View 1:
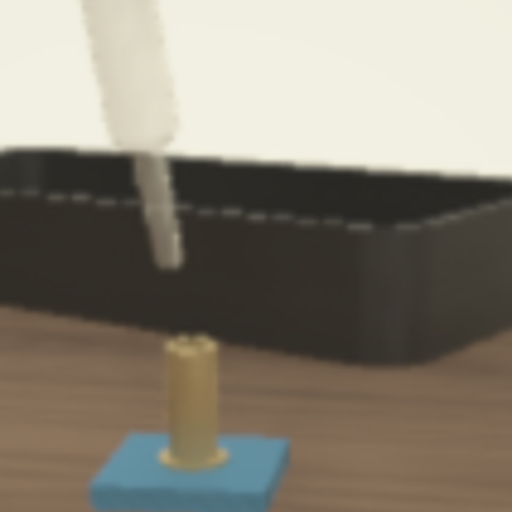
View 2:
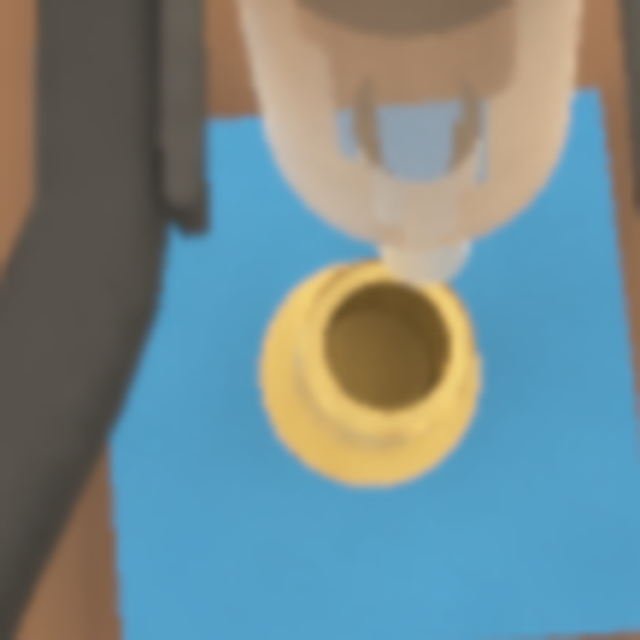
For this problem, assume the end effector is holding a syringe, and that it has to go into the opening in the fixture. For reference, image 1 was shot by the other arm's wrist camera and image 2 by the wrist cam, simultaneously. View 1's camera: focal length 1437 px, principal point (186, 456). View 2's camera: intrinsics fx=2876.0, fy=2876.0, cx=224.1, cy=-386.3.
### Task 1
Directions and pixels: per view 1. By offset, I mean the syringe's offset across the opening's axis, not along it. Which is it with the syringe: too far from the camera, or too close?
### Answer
Too far from the camera, 2.4 mm.
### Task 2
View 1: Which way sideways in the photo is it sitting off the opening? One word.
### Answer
left
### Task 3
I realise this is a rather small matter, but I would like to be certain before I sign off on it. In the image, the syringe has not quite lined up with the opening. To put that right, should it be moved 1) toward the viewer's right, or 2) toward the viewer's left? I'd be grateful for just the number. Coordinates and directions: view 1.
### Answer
1
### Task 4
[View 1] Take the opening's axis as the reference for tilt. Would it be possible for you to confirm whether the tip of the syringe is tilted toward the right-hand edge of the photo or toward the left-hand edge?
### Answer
It is tilted toward the right-hand edge.
